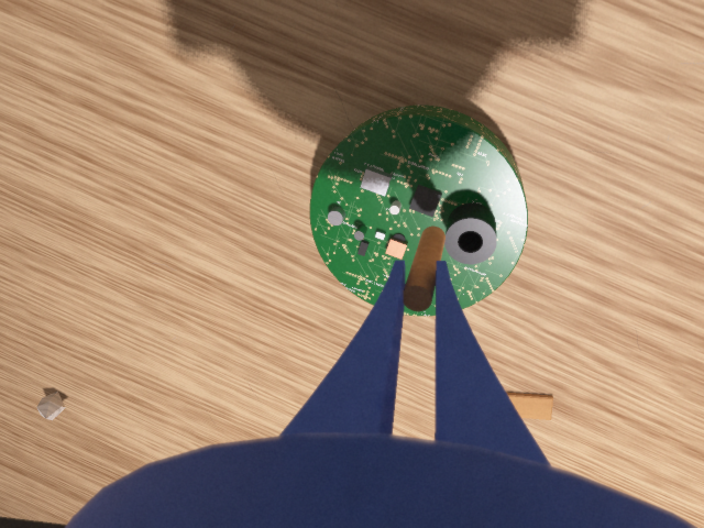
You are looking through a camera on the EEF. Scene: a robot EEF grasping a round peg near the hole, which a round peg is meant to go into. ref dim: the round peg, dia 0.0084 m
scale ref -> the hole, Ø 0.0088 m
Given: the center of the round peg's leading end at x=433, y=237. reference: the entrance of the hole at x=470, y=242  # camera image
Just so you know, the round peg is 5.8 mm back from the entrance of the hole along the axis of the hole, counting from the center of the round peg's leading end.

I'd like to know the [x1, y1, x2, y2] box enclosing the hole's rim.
[457, 230, 483, 252]
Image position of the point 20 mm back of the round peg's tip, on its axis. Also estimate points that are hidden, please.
x=426, y=262
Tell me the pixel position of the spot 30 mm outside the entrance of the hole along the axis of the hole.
x=468, y=284
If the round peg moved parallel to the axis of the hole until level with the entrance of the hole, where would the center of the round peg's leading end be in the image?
x=434, y=230
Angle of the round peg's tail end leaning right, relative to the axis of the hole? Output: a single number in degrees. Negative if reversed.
-1
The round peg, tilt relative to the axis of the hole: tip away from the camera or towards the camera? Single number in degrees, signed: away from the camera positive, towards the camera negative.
1
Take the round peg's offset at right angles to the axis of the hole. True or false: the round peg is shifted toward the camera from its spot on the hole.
True
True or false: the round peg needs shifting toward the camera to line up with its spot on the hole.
False
